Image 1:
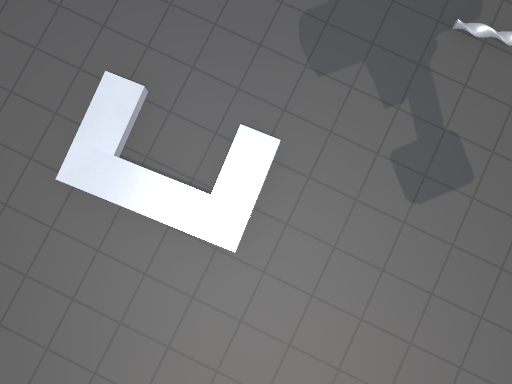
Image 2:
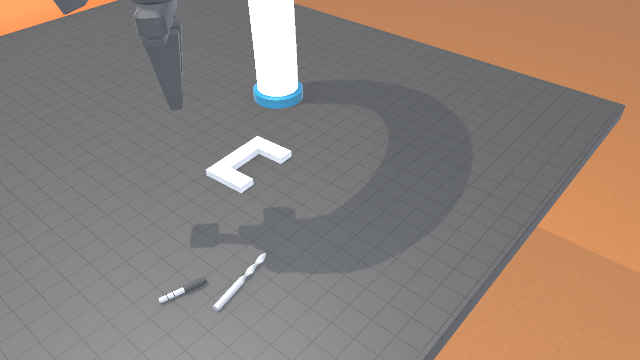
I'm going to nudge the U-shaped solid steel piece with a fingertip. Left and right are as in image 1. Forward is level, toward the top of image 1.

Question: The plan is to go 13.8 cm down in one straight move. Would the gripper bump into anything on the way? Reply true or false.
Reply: false
